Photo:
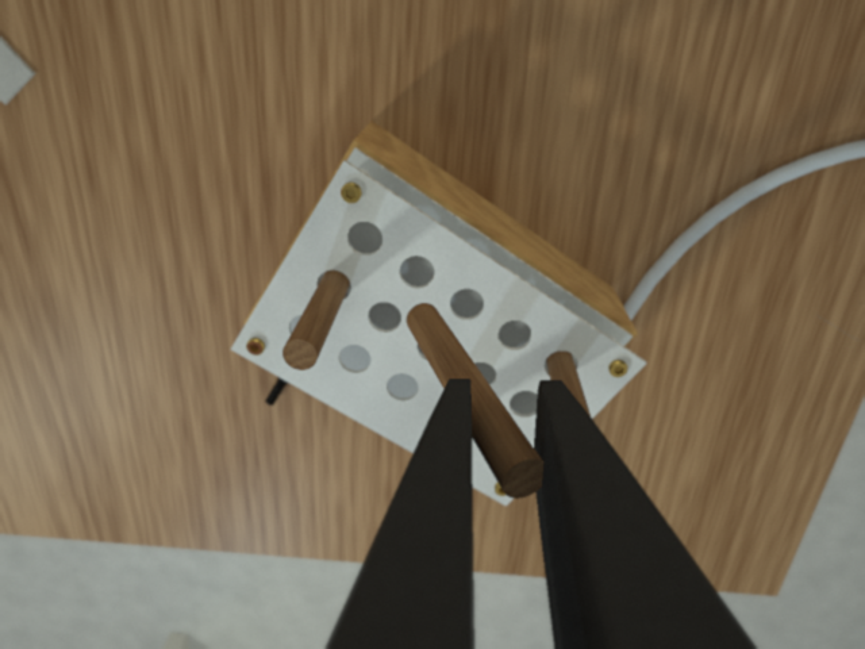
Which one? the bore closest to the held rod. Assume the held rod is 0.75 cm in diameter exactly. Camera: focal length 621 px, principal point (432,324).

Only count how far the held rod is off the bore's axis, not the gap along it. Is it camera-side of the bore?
Yes.
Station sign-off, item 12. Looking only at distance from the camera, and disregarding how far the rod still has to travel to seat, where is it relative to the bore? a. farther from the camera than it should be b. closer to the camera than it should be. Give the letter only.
b
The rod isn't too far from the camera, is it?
No, it isn't.
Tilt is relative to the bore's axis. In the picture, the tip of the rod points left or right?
left
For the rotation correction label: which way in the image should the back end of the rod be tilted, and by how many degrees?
Left, 20°
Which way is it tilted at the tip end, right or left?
left
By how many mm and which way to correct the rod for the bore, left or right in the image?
3.2 mm left
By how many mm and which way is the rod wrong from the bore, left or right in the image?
3.2 mm right
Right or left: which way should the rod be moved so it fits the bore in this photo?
left
